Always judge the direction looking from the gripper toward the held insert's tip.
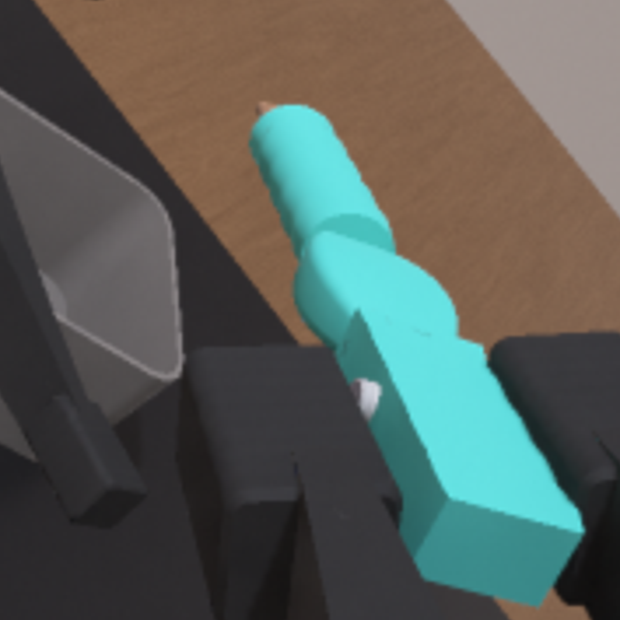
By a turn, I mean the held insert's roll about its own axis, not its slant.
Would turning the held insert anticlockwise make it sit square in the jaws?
yes

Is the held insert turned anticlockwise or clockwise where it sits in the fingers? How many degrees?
20 degrees clockwise
